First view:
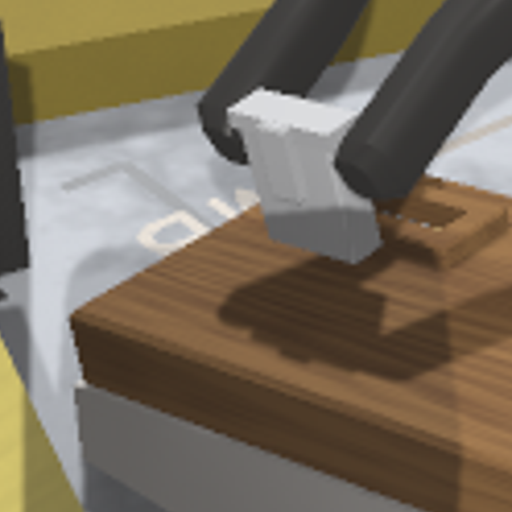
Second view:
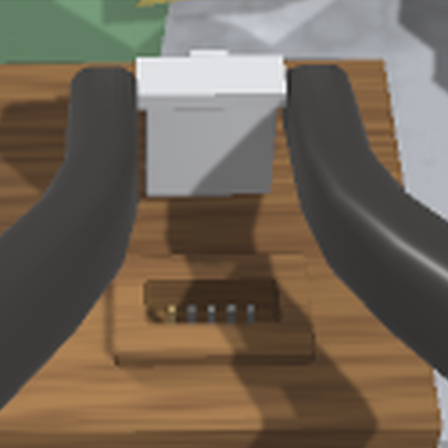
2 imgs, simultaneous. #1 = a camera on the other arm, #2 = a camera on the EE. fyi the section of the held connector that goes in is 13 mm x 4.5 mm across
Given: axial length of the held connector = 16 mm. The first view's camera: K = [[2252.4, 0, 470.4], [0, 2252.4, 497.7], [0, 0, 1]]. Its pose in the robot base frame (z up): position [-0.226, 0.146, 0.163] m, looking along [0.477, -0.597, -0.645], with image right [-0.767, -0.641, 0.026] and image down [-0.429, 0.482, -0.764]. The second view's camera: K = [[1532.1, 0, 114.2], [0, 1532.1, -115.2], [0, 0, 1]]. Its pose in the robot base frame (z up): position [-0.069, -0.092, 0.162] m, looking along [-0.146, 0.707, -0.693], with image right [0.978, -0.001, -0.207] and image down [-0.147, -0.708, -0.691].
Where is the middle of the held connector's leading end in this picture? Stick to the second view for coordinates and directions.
[207, 179]
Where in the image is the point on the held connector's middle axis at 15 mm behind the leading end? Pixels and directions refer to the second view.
[210, 81]
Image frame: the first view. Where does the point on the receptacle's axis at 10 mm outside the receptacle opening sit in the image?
[397, 125]
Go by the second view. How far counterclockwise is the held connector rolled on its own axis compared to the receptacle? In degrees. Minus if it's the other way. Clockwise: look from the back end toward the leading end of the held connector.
0
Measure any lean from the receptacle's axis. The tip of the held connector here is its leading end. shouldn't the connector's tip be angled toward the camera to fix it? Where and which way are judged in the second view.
no
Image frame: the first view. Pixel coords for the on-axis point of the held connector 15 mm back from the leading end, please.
[294, 119]
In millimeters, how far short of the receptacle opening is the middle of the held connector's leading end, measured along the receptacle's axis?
2 mm
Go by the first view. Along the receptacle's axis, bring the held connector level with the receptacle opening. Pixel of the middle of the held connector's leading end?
[328, 257]
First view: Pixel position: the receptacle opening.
[409, 208]
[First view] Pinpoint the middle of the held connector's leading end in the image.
[325, 243]
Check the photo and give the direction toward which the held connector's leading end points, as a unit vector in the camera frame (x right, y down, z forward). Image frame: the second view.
[0.02, 0.77, 0.64]
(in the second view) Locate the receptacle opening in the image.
[211, 301]
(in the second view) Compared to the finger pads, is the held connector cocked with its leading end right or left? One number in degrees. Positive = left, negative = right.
0
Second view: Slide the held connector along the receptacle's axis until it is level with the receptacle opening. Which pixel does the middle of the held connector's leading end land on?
[206, 188]
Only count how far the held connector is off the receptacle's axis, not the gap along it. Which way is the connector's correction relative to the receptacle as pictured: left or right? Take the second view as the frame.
Right
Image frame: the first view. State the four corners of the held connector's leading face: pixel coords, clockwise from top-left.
[268, 241], [296, 220], [383, 245], [356, 266]
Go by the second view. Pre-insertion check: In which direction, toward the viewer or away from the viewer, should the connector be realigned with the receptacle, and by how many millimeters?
Toward the viewer, 13 mm
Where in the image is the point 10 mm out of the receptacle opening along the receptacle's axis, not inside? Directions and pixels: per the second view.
[214, 246]
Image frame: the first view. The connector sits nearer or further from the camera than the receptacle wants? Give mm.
Nearer, 9 mm.
